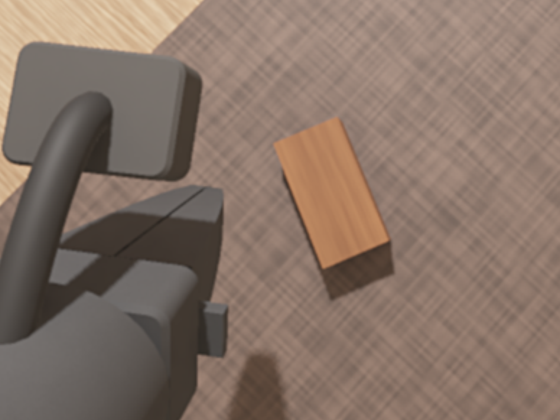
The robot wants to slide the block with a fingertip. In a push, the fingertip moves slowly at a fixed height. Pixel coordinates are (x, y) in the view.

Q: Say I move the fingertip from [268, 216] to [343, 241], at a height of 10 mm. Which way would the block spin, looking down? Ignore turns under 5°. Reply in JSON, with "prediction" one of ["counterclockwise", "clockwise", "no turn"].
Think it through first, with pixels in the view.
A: In the view, it goes mostly right.
The center of mass is at [333, 192].
The push's line passes below the center of mass.
Pushing right, below the center of mass, turns it counterclockwise.
Answer: {"prediction": "counterclockwise"}
